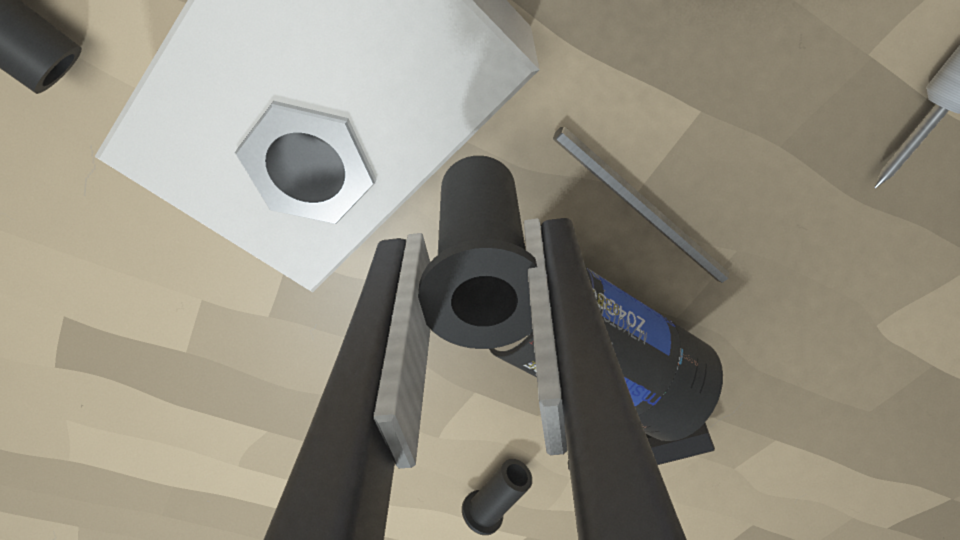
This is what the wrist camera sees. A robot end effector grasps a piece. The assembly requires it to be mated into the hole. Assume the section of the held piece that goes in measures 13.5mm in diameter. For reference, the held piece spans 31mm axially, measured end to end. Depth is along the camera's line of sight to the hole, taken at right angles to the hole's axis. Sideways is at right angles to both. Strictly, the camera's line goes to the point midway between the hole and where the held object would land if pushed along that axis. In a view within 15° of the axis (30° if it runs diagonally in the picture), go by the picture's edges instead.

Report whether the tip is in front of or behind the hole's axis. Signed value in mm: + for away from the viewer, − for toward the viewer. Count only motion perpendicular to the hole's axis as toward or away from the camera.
-12.7

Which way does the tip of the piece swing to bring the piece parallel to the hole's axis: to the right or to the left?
right

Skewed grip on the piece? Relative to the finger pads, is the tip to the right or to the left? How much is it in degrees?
left, 3°

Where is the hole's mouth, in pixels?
[305, 169]

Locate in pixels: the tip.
[478, 189]

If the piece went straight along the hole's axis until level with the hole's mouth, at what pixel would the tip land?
[479, 164]
